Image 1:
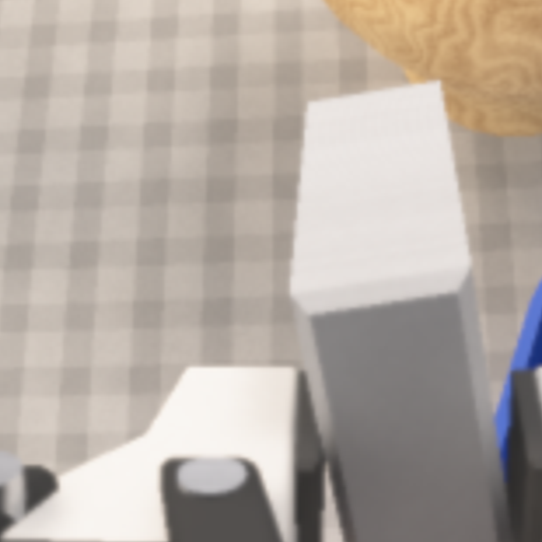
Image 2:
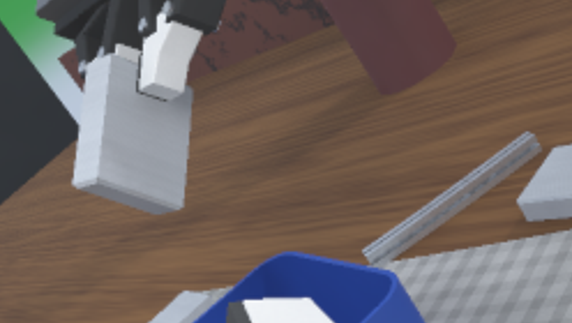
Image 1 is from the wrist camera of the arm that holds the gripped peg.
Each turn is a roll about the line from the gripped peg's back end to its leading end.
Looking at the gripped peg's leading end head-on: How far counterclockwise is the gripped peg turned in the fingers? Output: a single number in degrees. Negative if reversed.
-9.8
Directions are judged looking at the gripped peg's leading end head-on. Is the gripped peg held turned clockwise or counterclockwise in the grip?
clockwise
